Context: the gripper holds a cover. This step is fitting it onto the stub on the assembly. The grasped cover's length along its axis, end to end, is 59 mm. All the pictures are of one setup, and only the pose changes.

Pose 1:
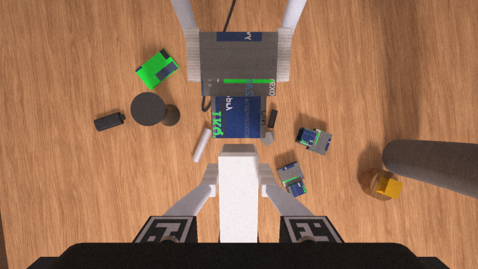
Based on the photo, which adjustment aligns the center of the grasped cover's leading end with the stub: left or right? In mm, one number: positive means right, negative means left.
0.0

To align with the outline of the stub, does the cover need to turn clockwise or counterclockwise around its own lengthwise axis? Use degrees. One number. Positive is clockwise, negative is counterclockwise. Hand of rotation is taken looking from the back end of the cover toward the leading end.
0

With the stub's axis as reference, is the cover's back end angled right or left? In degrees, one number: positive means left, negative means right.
0

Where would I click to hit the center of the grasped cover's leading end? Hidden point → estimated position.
x=238, y=133

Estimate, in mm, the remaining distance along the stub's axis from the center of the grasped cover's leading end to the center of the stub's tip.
10.1 mm

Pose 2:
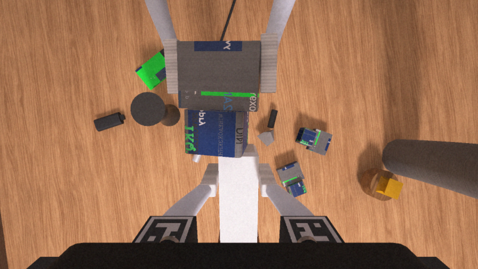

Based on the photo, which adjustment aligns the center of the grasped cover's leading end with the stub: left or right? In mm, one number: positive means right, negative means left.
12.2

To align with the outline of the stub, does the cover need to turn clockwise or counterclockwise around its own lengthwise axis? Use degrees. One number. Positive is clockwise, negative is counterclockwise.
-9

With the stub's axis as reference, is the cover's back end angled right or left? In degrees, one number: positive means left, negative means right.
-2

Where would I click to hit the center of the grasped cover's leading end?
x=219, y=148

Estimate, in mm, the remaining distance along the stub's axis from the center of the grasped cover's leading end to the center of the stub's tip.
2.7 mm

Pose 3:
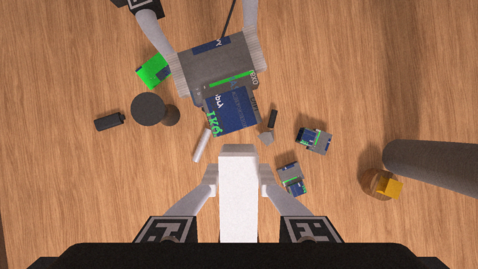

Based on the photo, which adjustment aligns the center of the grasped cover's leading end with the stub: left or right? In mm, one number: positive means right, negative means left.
0.1

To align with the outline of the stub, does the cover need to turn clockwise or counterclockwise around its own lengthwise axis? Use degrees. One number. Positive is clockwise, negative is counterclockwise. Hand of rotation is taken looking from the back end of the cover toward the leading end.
0

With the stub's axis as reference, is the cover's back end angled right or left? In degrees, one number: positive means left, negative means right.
18

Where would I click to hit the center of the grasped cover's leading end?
x=238, y=130

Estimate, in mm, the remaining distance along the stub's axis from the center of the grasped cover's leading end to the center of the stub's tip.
11.2 mm

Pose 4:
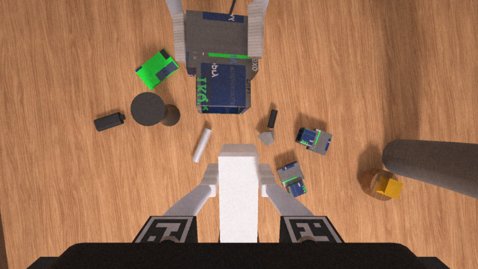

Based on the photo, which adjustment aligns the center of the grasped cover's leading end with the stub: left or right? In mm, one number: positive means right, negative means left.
10.5

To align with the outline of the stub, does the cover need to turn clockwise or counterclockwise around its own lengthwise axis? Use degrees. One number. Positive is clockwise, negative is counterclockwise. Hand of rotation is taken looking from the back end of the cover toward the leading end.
9

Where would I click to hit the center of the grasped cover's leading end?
x=222, y=110

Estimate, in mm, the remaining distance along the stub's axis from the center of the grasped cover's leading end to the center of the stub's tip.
24.7 mm

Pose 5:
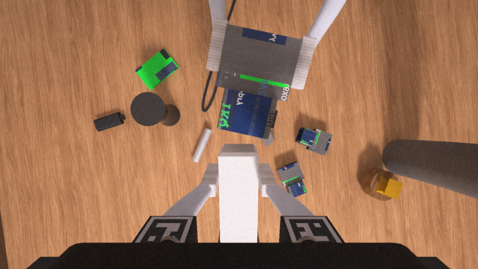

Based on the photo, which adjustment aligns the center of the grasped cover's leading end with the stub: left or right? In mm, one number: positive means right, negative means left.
-3.1

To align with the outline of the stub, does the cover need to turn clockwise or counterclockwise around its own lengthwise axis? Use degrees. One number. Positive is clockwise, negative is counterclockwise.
-4

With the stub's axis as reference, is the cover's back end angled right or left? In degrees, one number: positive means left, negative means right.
-12

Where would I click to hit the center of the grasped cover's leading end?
x=243, y=129

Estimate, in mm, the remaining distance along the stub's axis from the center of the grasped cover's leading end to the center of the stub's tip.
12.0 mm
